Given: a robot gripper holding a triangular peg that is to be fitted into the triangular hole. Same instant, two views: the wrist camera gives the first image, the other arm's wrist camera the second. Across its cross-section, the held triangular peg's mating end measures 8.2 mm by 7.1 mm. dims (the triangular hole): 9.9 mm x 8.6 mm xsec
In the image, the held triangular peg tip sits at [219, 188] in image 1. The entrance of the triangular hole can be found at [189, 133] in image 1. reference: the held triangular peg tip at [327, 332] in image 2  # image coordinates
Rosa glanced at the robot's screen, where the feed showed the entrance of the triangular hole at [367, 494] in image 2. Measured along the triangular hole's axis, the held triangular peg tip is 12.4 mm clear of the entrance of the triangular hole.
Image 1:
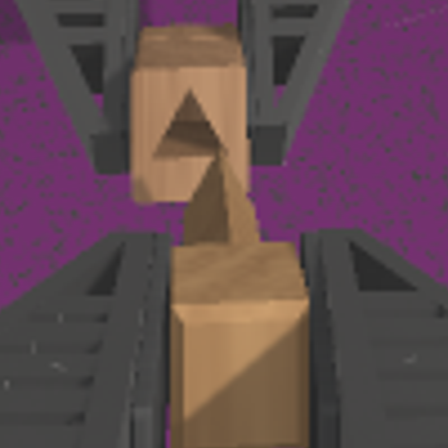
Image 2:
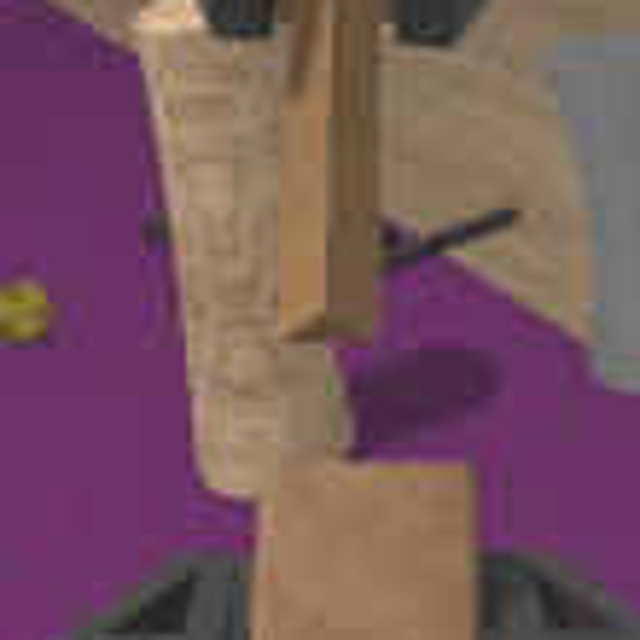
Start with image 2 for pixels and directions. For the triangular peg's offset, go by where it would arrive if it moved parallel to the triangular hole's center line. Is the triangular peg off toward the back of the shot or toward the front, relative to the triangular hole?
Toward the back
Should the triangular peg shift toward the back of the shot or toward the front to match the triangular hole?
Toward the front
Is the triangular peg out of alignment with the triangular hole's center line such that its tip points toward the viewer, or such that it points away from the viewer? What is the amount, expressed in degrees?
1.6° away
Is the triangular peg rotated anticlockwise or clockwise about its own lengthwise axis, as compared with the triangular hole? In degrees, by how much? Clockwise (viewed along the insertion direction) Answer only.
1.2° clockwise
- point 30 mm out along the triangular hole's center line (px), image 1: [190, 232]
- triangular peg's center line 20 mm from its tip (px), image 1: [227, 259]
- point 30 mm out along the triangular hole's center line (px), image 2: [373, 114]
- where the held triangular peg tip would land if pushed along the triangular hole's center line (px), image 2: [321, 503]
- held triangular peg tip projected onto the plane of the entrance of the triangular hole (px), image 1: [216, 151]
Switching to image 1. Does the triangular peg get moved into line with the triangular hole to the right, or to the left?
left
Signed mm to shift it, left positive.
3.3 mm
